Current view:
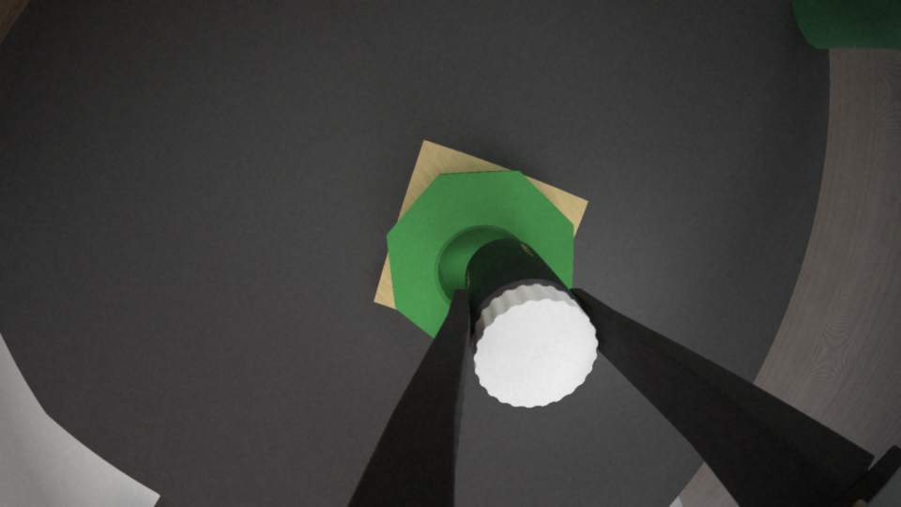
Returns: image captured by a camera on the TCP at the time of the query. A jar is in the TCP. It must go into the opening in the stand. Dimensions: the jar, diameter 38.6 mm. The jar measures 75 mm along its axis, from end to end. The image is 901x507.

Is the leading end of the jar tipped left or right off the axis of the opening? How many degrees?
0°
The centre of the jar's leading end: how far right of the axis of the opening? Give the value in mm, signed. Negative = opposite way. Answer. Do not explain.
+9.7
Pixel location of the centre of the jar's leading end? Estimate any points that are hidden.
(504, 276)
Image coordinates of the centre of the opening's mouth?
(483, 273)
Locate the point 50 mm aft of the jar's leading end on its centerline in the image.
(523, 321)
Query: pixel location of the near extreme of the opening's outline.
(468, 231)
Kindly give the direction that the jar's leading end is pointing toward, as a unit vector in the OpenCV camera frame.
[0.00, -0.27, 0.96]
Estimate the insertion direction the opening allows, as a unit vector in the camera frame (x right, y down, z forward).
[0.00, -0.27, 0.96]
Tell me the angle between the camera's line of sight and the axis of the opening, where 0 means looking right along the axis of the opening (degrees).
18°
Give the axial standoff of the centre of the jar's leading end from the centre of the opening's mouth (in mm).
11.4 mm
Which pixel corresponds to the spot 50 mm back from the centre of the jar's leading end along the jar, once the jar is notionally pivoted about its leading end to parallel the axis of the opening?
(523, 321)
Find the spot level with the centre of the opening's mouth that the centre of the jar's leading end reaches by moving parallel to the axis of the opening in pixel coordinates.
(501, 269)
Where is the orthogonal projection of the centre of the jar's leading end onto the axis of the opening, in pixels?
(484, 280)
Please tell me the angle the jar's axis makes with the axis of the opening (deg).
0°
